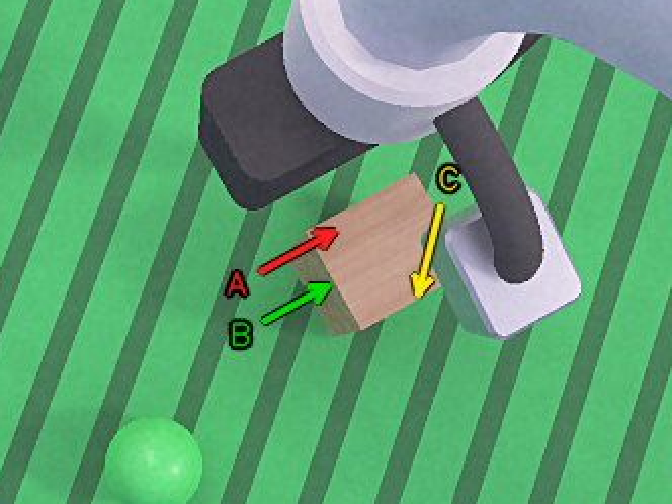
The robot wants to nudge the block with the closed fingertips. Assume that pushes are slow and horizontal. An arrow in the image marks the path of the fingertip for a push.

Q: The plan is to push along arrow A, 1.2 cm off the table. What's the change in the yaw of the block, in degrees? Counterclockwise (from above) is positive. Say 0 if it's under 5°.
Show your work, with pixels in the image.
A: The push goes from [261, 271] to [333, 232].
In the image, it goes mostly right.
The center of mass is at [369, 261]. Projected to the push's height, it's at [359, 267].
The push's line passes above the center of mass.
Pushing right, above the center of mass, turns it clockwise.
Answer: -37
